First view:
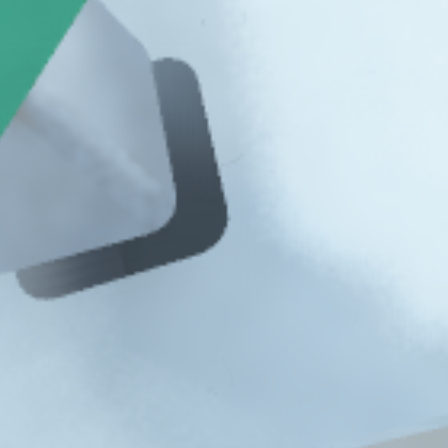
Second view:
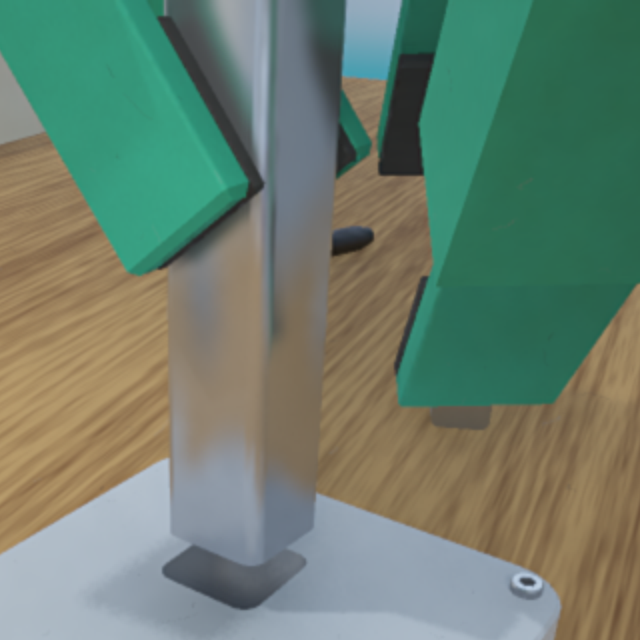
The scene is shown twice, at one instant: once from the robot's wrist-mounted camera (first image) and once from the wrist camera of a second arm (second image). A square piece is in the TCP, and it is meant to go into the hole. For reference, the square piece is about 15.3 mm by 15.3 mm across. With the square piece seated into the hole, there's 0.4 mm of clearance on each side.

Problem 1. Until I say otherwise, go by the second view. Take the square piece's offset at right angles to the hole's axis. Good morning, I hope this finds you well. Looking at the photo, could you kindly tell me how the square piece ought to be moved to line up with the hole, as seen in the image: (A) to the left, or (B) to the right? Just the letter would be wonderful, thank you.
A
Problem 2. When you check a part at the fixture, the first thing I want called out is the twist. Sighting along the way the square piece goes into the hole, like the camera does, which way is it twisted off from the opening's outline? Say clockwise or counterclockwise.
clockwise
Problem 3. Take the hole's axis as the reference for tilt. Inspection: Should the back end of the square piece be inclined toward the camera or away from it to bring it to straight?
The back end should be inclined 3° toward the camera.
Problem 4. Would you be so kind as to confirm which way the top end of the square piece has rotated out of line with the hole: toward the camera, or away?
Away
